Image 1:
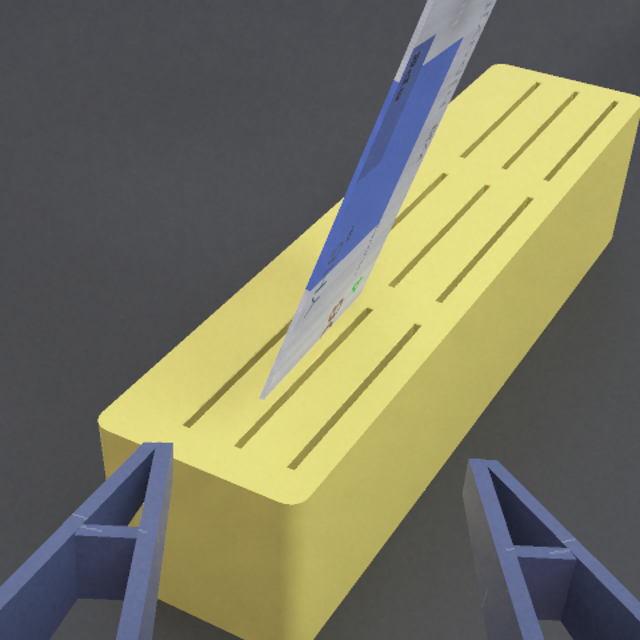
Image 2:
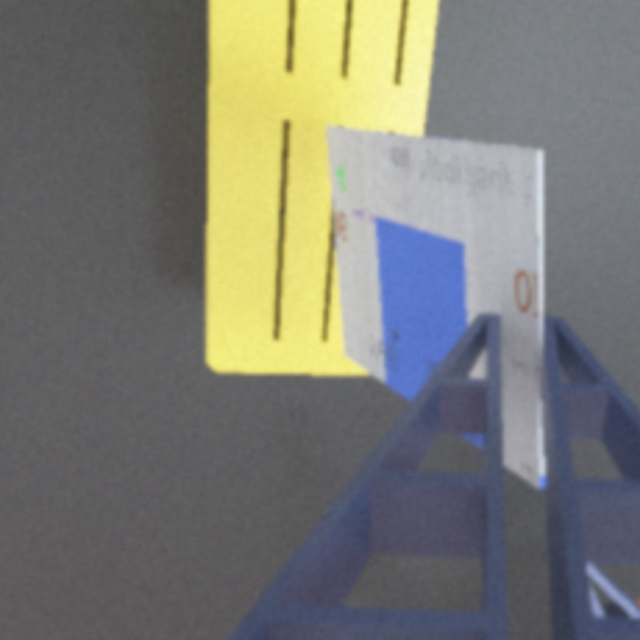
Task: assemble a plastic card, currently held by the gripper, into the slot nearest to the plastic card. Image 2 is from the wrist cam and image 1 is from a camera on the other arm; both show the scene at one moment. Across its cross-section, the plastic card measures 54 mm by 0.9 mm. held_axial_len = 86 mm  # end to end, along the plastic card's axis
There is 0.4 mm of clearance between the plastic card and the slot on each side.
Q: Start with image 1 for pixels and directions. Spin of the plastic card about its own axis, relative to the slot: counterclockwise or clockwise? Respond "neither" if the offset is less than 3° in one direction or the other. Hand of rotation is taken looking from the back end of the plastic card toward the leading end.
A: Counterclockwise
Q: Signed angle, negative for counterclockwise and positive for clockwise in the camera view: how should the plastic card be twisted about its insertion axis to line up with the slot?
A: 6°
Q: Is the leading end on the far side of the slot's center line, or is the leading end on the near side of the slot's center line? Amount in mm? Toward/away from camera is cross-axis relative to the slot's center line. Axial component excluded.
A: Far side, 0.9 mm
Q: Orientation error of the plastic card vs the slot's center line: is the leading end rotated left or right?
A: Left
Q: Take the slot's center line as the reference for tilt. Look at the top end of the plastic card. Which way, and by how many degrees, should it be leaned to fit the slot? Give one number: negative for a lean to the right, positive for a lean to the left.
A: +19°
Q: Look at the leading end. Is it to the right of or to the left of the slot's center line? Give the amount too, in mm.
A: Right, 1.0 mm
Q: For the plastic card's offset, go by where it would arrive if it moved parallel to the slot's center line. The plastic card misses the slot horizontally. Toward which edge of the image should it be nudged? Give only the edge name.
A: left
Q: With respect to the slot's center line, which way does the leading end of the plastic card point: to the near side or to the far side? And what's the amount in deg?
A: Near side, 3°
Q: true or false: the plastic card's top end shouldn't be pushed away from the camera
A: true
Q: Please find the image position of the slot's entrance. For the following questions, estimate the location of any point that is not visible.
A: [308, 372]
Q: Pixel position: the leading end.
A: [314, 342]
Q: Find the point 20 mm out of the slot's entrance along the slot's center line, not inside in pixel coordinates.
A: [310, 289]
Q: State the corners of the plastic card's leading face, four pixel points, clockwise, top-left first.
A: [354, 295], [358, 297], [266, 397], [261, 395]
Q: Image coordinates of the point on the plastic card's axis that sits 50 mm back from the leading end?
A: [414, 117]
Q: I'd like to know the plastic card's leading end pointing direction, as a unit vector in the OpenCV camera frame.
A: [-0.34, 0.70, 0.63]
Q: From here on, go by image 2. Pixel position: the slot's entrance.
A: [332, 240]
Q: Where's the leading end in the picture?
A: [337, 245]
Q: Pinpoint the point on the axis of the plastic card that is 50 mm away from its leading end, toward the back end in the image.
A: [434, 285]
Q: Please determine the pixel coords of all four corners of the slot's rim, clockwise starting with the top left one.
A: [336, 128], [343, 129], [327, 339], [321, 339]
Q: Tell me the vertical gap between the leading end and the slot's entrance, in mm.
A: 6.9 mm
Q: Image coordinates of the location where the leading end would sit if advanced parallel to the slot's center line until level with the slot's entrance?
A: [334, 235]
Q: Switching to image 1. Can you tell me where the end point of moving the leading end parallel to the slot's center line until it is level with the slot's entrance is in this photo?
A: [313, 369]
